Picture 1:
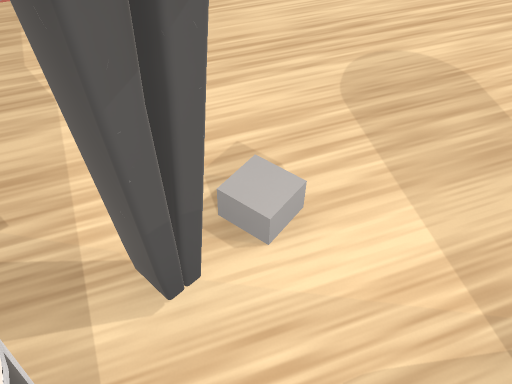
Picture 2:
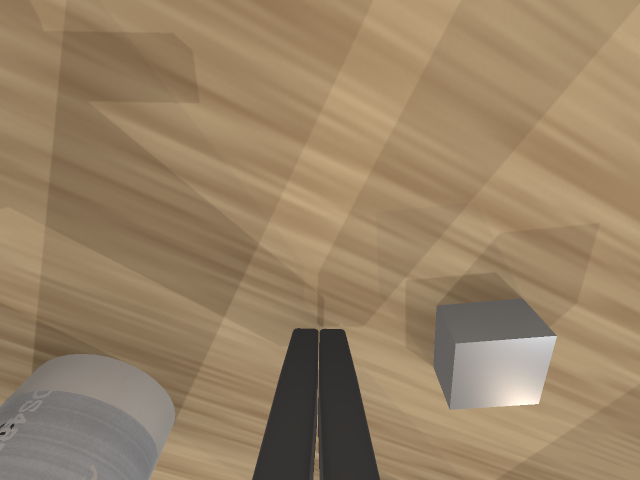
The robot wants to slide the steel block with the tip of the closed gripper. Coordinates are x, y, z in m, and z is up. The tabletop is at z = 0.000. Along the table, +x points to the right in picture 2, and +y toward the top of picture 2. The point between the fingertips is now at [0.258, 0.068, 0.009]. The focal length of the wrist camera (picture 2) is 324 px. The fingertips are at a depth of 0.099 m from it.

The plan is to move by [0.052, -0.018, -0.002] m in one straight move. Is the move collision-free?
No.

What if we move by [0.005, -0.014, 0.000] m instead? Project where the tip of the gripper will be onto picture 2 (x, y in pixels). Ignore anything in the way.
[333, 386]

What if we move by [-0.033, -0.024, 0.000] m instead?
[220, 407]

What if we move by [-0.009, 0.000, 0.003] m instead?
[288, 362]

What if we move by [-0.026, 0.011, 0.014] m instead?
[215, 366]
